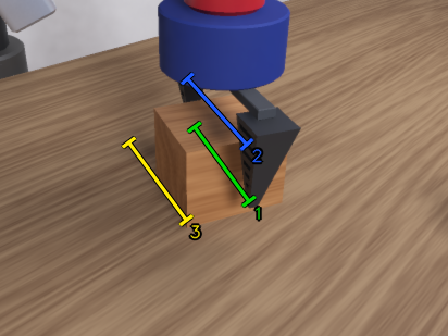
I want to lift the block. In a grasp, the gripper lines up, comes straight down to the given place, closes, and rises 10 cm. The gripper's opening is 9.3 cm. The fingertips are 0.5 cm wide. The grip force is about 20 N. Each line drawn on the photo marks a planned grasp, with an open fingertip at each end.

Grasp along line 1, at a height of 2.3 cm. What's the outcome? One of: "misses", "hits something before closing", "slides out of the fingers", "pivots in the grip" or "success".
success
